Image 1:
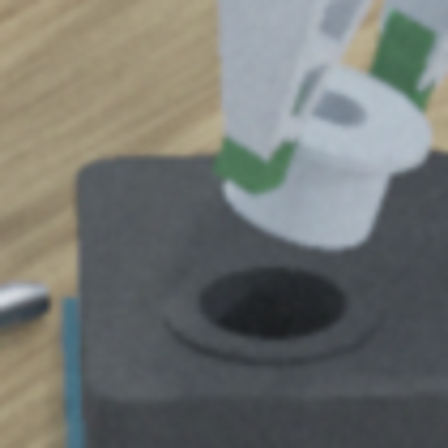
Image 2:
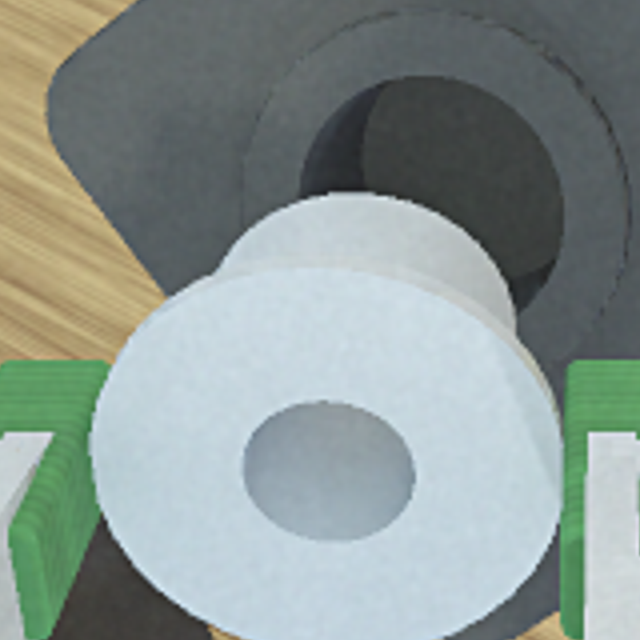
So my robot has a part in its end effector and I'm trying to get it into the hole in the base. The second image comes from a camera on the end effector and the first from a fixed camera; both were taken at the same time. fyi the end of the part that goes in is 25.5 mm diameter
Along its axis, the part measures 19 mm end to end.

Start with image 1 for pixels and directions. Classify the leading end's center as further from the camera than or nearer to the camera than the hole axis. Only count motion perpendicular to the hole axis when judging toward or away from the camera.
Nearer
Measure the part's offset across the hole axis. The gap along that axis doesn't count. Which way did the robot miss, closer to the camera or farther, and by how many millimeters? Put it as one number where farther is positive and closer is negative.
-3 mm
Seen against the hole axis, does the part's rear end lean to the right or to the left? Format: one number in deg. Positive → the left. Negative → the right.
-17.0
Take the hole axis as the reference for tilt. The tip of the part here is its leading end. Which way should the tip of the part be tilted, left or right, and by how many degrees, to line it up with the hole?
Right, 17.0 degrees
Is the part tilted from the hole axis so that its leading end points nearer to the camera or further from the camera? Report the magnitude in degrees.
Further, 0.2 degrees
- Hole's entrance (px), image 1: (272, 302)
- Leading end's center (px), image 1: (297, 206)
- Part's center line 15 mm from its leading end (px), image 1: (324, 128)
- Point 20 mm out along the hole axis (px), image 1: (273, 197)
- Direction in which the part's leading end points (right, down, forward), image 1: [-0.26, 0.82, 0.51]
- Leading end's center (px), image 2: (362, 329)
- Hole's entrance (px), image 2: (429, 210)
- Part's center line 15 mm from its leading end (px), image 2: (336, 438)
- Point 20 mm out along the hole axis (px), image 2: (366, 270)
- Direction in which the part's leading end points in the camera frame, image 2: [0.00, -0.41, 0.91]
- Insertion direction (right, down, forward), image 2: [0.16, -0.17, 0.97]
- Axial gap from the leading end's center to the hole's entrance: 20 mm
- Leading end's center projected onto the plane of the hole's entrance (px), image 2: (426, 262)
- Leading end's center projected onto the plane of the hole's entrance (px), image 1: (296, 311)
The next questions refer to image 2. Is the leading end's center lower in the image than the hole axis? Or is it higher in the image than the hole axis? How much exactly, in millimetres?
Lower, 5 mm
